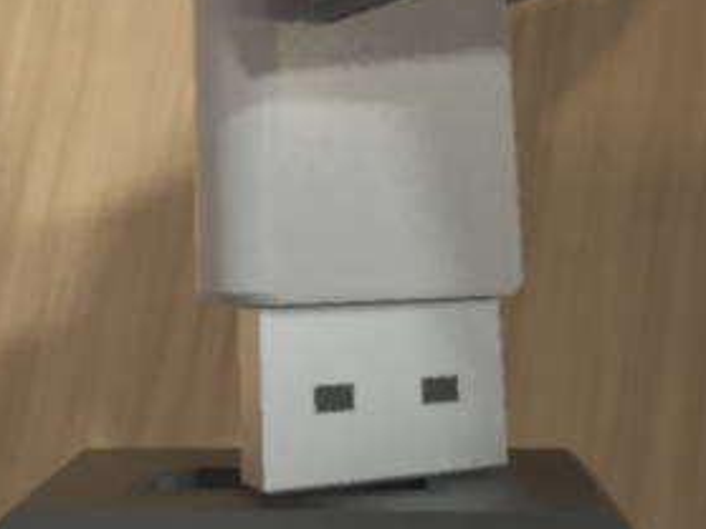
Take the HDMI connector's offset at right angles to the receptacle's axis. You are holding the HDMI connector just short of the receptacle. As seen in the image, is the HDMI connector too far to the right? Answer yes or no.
Yes
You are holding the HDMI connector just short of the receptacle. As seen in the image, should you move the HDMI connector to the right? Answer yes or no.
No
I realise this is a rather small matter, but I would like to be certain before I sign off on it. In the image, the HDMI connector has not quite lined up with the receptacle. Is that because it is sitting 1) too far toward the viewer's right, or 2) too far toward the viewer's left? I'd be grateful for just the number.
1
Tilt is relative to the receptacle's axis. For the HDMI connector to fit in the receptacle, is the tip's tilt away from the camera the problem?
No
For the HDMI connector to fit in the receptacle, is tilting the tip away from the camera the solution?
Yes
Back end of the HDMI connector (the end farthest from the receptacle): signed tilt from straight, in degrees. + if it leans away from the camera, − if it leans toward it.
2°
